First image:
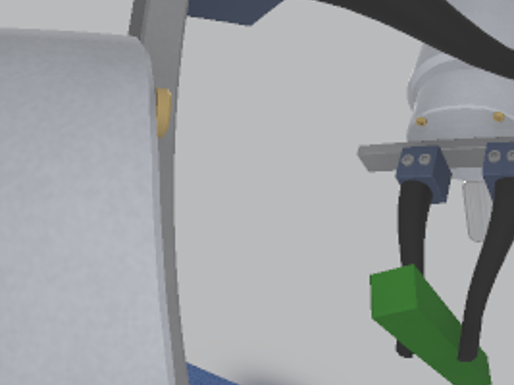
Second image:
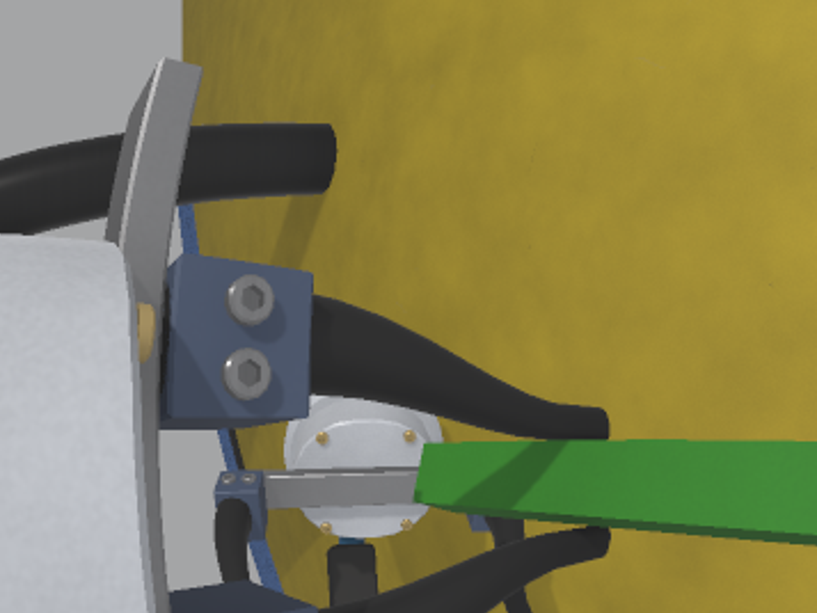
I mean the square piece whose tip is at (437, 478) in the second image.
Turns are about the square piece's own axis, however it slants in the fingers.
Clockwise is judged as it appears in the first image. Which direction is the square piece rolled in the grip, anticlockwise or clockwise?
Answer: Anticlockwise
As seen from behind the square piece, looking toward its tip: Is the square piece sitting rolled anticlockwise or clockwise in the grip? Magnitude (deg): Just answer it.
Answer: 15° clockwise
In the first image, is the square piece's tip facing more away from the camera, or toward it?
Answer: Toward
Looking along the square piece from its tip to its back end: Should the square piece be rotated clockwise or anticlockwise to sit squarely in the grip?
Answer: Clockwise
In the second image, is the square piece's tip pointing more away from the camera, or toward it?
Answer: Away
